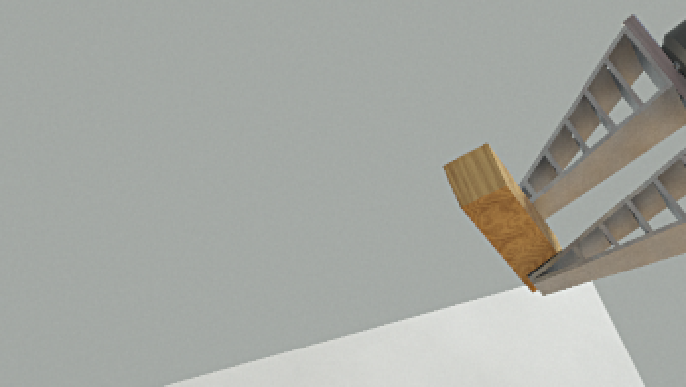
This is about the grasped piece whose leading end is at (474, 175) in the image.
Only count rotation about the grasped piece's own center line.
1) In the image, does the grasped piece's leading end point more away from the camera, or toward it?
Toward
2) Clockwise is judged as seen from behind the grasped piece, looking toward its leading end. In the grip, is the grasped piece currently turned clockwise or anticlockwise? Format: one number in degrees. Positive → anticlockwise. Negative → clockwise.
11
